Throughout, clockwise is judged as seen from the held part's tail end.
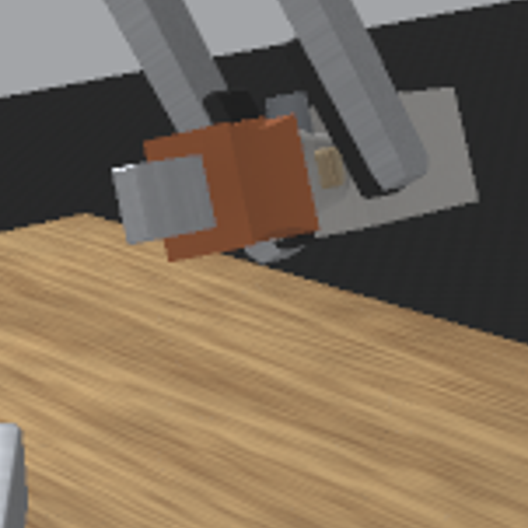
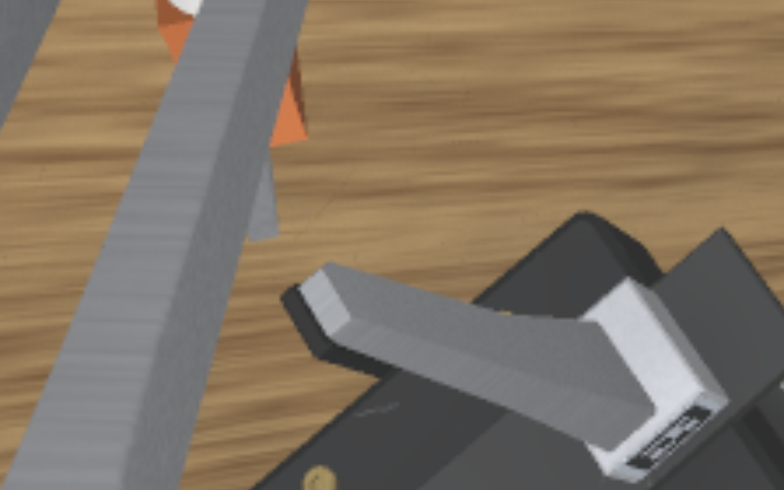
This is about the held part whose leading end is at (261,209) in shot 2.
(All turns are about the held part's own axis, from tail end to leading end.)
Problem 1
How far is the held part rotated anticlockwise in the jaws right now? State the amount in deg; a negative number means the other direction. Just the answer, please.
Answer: 18
